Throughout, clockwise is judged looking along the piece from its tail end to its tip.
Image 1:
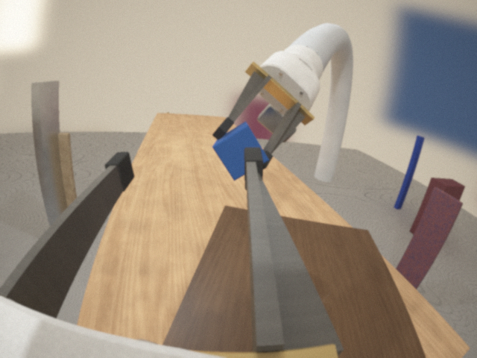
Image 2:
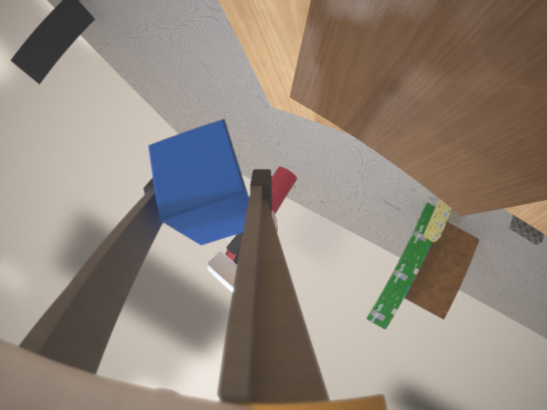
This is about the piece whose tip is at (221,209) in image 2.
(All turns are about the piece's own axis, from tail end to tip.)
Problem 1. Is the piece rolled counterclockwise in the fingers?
Yes
